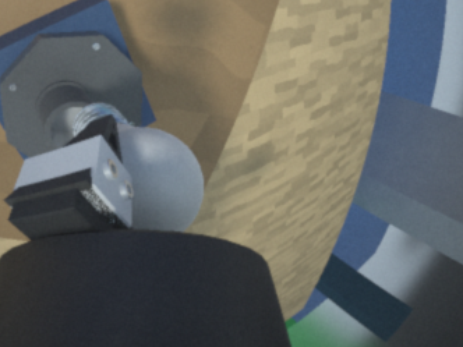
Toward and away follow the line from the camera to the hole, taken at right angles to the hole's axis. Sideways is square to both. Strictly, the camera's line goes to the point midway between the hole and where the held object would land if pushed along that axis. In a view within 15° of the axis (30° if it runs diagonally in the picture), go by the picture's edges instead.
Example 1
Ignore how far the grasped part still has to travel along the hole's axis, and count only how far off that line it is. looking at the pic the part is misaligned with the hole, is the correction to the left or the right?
to the left

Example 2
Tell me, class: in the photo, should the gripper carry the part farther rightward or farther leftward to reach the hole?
It should carry it farther leftward.

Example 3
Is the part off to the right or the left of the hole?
It's off to the right.

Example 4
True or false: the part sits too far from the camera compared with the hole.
False

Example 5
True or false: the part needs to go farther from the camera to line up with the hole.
True

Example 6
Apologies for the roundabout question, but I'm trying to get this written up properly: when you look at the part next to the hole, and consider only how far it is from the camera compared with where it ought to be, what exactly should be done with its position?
Move it farther from the camera
